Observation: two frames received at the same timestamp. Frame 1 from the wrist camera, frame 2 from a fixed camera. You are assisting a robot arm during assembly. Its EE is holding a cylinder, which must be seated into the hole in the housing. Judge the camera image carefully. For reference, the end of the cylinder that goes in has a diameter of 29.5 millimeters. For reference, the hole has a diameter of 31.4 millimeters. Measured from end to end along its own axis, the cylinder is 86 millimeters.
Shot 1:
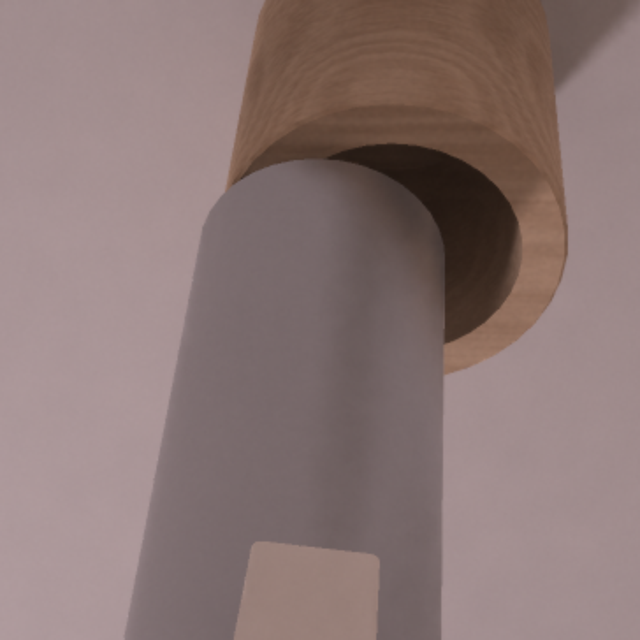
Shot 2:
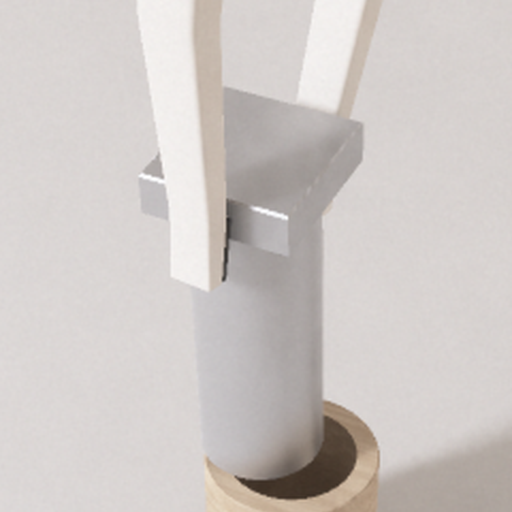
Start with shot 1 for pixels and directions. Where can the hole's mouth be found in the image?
[390, 256]
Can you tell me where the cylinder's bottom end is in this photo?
[321, 261]
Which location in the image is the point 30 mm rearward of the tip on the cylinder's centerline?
[302, 448]
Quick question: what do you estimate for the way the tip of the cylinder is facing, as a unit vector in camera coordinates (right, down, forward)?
[0.08, -0.77, 0.63]
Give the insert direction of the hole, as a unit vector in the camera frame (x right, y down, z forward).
[0.08, -0.75, 0.66]
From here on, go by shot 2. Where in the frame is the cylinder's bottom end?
[261, 435]
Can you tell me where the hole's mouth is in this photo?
[291, 453]
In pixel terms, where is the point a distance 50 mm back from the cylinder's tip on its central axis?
[256, 279]
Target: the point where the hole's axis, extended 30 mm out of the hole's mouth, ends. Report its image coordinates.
[291, 360]
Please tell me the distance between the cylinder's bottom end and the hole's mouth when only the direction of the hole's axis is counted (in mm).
1.9 mm
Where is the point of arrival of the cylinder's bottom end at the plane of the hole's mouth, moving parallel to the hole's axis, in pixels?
[262, 441]
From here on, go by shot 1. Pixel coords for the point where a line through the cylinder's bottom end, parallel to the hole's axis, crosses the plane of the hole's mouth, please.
[322, 251]
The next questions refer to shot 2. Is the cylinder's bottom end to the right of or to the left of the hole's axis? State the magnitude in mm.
left, 7.0 mm
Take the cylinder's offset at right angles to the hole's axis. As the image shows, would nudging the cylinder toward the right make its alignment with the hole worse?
No
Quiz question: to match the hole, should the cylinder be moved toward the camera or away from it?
Toward it
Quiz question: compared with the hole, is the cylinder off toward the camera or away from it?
Away from it
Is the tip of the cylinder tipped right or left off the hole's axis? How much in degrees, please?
right, 1°
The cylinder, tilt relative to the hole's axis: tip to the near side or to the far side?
far side
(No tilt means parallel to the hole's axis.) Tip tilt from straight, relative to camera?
2° away from the camera.
